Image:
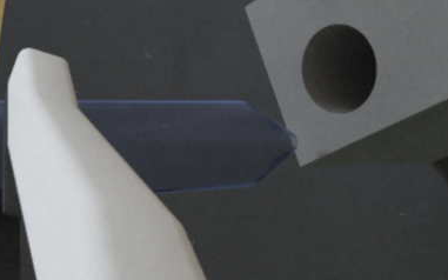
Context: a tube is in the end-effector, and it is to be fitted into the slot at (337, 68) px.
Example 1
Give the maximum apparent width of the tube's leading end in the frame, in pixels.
21 px

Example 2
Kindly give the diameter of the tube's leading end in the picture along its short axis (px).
16 px

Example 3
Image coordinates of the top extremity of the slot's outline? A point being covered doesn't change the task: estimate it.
(337, 23)

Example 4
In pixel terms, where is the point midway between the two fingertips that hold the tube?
(11, 144)

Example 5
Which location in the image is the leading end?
(289, 142)

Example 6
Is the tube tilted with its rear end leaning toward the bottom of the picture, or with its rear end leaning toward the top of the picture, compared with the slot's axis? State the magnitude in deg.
down, 1°

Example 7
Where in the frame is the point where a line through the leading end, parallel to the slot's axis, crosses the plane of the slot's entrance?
(310, 141)

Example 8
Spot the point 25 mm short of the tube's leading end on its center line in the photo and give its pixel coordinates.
(216, 144)

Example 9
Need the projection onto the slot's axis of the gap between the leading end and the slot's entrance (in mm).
7.6 mm

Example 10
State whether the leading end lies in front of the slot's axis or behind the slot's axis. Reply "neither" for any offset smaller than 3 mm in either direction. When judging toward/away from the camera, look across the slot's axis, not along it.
behind
